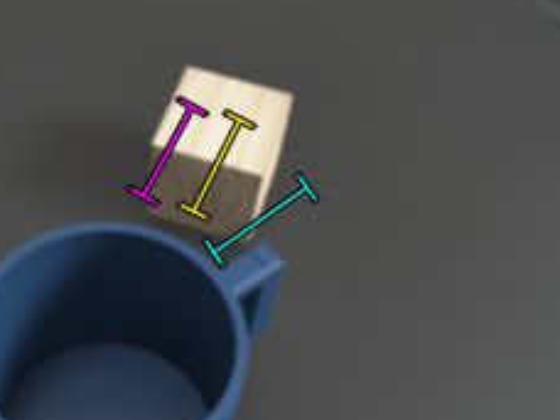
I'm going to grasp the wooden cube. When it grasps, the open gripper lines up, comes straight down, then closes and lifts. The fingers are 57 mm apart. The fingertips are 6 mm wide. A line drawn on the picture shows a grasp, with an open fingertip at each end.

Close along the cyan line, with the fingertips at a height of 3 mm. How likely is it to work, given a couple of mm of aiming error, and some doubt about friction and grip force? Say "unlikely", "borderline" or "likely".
unlikely
